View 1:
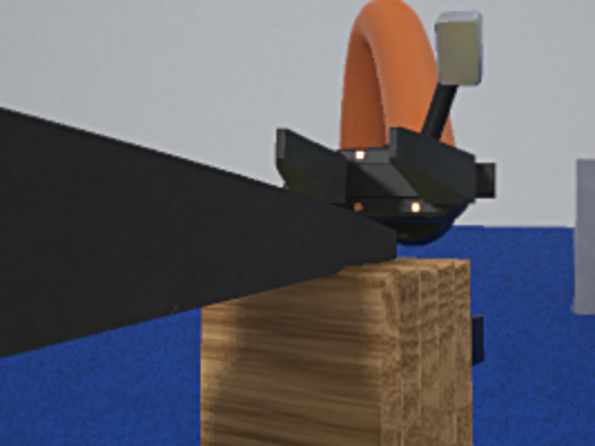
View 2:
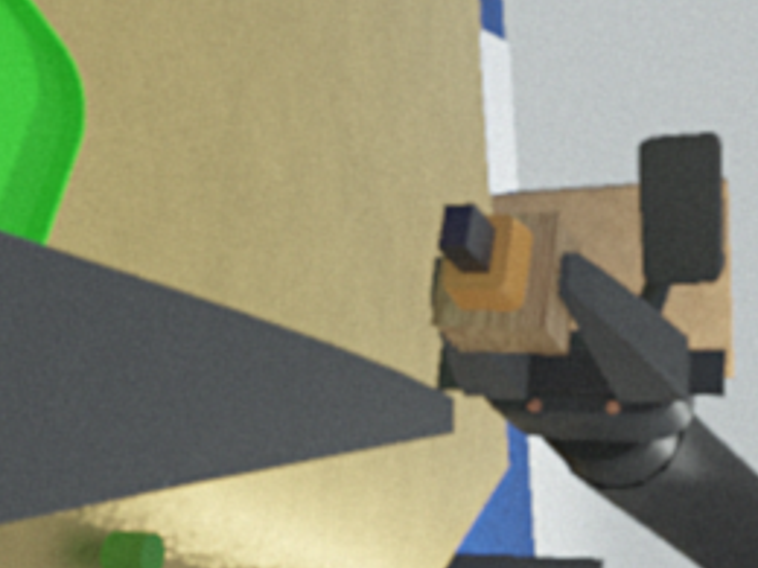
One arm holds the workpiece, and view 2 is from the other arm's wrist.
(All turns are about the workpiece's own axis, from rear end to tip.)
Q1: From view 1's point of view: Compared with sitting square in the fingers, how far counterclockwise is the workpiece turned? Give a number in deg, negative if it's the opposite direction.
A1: 3
